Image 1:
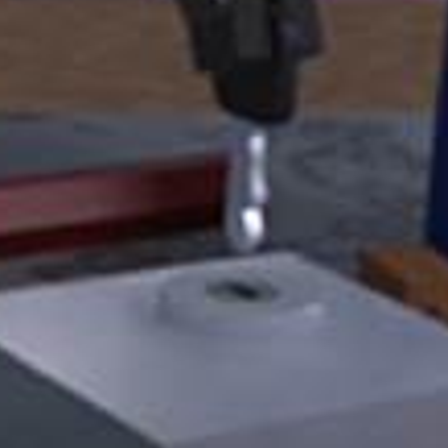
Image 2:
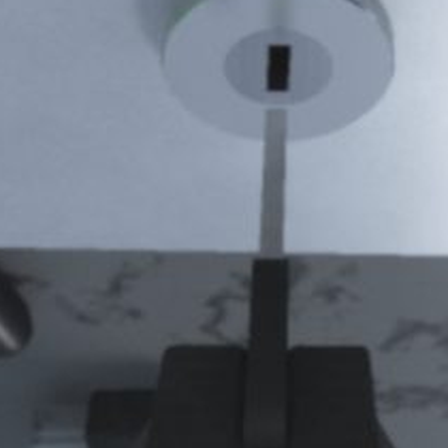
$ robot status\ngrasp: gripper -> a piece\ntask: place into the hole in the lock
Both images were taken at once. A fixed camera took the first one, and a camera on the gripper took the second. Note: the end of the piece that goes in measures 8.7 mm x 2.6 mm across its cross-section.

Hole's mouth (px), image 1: (241, 291)
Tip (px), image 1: (243, 248)
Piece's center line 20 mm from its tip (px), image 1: (250, 145)
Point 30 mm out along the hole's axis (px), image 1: (251, 136)
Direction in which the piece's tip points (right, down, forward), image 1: [-0.09, 0.96, 0.26]
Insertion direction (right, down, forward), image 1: [-0.09, 0.96, 0.26]
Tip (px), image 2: (276, 115)
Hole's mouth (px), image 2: (278, 68)
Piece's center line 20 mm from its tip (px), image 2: (271, 255)
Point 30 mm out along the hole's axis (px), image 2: (271, 269)
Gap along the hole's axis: 8 mm
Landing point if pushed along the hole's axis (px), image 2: (278, 68)
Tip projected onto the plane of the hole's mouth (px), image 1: (241, 291)
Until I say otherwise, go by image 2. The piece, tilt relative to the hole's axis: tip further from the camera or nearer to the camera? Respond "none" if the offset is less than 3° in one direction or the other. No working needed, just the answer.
none
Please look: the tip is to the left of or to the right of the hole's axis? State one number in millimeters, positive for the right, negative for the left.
0
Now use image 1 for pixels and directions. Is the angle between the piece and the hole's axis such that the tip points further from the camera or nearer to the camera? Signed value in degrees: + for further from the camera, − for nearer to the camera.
0
